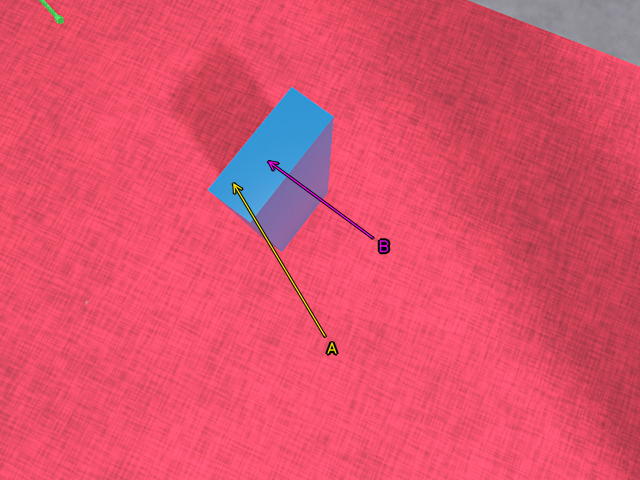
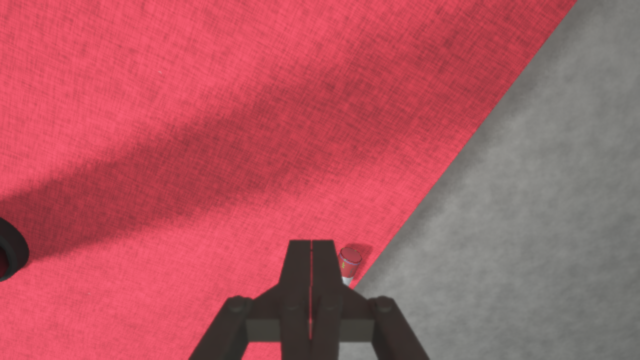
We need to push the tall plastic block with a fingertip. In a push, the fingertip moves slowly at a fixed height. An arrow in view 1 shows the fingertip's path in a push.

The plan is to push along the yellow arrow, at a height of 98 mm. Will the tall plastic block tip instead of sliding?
Yes
